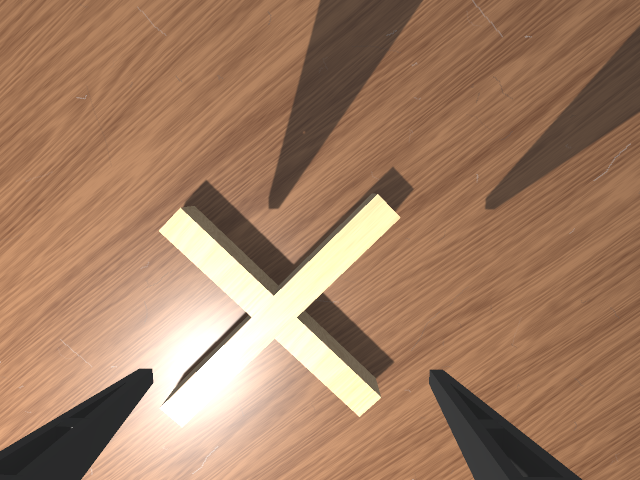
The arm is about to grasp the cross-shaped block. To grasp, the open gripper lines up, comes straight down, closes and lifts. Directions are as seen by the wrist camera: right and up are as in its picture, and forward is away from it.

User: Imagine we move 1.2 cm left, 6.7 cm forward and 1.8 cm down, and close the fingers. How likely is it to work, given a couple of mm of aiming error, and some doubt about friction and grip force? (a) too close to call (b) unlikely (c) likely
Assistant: c
